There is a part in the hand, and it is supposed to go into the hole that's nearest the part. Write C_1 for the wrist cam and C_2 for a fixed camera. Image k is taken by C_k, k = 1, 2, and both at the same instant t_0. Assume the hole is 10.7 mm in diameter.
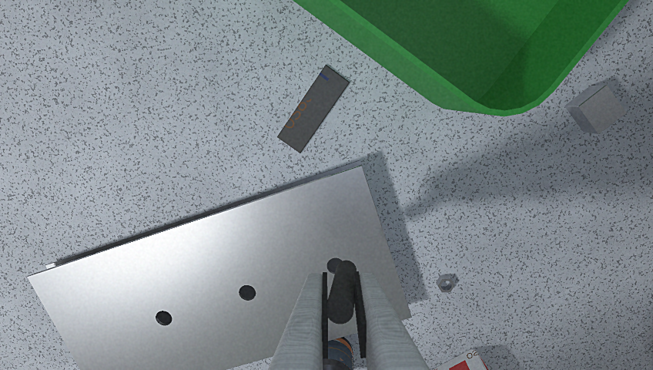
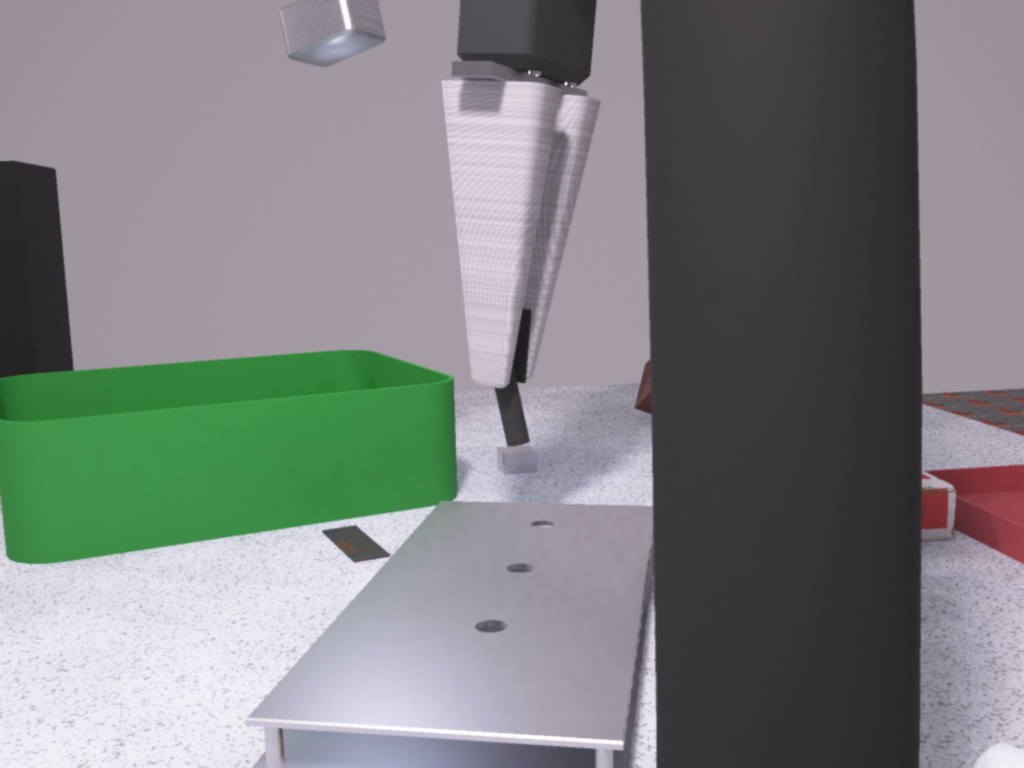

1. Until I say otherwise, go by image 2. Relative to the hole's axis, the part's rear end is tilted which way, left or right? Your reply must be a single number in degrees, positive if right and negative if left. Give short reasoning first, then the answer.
Tip at (518, 443)
20 mm back along its center line: (509, 399)
If it were straight, that would be at (517, 398)
The difference has a component of 8.6 px left
At about 2.27 px/mm, that's 8.6 / 2.27 = 3.8 mm
Its rear end leans asin(3.8 / 20) = 11° that way, so its tip points right
Answer: -11
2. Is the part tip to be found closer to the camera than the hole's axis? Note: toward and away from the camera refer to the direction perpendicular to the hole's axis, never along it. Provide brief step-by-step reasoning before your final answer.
Image 2: tip at (518, 443), hole at (542, 524)
Image 1: tip at (346, 270), hole at (335, 266)
Let g be the gap along the axis, d the offset away from image 2's camera, and s the offset to the right in image 2
s ≈ -9.7 mm
In image 2 it looks 35.6 mm out along the axis: 0.96 g + 0.29 d = 35.6
In image 1 it looks 5.5 mm across the axis (right is positive): 0.87 d + 0.49 s = 5.5
Solving: g = 33.5 mm, d = 11.8 mm
Answer: No
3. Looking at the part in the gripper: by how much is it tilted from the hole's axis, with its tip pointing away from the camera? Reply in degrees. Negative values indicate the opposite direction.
-2
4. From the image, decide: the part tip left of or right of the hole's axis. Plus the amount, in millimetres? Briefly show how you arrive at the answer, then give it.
Tip at (518, 443), hole at (542, 524)
Gap along the axis ≈ 33.7 mm
Pushed straight in, it lands at (520, 517)
Its miss has a component of 21.9 px left
Scale that way ≈ 2.26 px/mm
Offset = 21.9 / 2.26 = 9.7 mm
Answer: 9.7 mm left
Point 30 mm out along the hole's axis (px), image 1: (335, 291)
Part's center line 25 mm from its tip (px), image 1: (343, 286)
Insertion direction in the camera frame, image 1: [0.04, -0.23, 0.97]
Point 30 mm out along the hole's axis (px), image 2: (541, 457)
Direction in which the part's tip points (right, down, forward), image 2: [0.21, 0.97, 0.12]
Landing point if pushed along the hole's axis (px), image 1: (345, 244)
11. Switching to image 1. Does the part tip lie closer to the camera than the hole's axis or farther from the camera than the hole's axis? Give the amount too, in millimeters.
14.1 mm closer
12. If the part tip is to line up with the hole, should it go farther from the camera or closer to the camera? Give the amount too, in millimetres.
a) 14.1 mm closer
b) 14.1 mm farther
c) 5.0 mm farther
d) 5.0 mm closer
b
